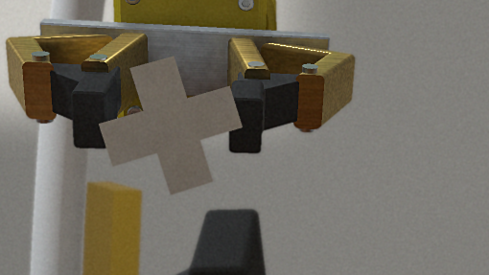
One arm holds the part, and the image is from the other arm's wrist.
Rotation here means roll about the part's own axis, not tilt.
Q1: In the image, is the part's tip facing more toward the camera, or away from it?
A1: toward
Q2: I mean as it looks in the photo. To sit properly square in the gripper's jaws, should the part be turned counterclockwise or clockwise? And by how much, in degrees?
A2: 19.1° clockwise
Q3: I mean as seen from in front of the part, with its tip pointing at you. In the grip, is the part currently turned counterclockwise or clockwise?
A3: counterclockwise
